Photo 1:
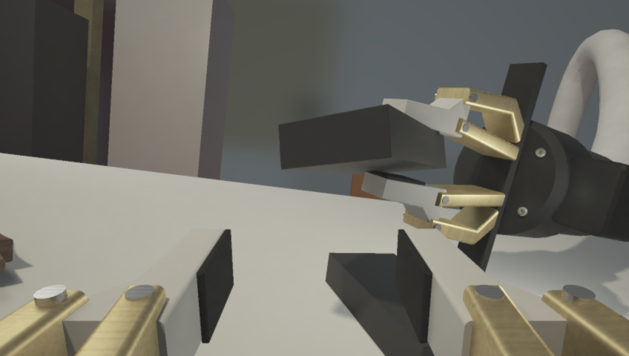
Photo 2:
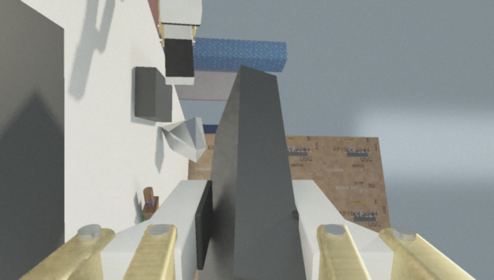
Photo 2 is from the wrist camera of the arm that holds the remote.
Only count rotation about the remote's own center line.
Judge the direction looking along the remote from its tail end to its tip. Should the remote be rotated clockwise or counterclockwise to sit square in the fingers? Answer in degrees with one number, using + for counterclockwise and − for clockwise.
19
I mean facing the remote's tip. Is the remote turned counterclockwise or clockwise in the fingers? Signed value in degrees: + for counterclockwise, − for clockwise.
19
